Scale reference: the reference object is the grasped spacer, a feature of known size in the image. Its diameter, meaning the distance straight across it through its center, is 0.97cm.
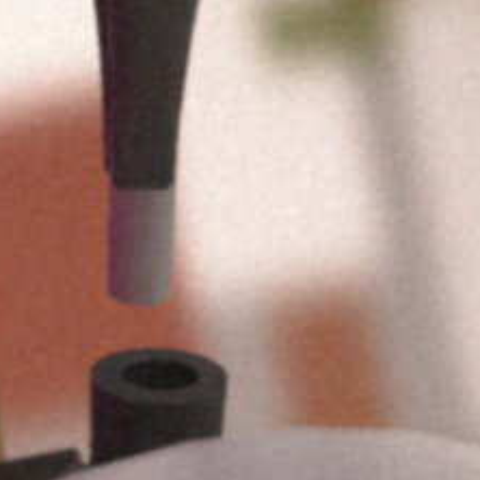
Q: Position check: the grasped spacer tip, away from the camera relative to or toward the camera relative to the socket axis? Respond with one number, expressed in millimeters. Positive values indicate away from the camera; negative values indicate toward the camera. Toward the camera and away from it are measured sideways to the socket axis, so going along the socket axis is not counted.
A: 7.5
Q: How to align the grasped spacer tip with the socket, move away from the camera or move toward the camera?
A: toward
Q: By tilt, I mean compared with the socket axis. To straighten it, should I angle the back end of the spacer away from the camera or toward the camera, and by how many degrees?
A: Away from the camera, 8.5 degrees
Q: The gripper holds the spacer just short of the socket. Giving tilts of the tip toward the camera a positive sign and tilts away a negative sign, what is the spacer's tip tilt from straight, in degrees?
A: -8.5°
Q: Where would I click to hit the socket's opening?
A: (159, 373)
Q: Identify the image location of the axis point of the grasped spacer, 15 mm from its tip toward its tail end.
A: (142, 197)
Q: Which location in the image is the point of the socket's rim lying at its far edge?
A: (159, 358)
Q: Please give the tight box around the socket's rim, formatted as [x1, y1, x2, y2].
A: [120, 358, 197, 389]
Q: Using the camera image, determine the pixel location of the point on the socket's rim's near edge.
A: (158, 389)
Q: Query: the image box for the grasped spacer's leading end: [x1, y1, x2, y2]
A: [107, 278, 170, 305]
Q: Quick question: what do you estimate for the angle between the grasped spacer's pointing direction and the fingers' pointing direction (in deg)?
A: 8.5°
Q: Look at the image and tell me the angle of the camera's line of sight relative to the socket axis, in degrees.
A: 66.4°
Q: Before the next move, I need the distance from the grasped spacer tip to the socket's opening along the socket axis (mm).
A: 10.2 mm
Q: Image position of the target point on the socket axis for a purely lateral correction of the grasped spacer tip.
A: (162, 307)
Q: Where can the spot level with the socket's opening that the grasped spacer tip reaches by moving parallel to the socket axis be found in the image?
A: (137, 353)
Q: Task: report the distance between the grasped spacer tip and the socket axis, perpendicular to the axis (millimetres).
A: 8.3 mm
